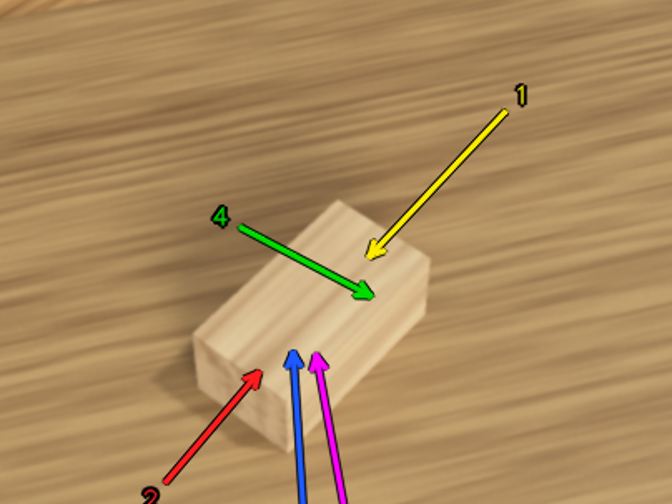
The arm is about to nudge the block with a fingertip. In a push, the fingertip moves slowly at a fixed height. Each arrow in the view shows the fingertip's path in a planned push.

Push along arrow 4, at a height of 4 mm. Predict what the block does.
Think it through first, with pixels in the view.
The push goes from (240, 227) to (370, 295).
In the view, it goes mostly right.
The center of mass is at (313, 323). Projected to the push's height, it's at (313, 338).
The push's line passes above the center of mass.
Pushing right, above the center of mass, turns it clockwise.
Answer: It slides, and turns clockwise by about 45° (seen from above).
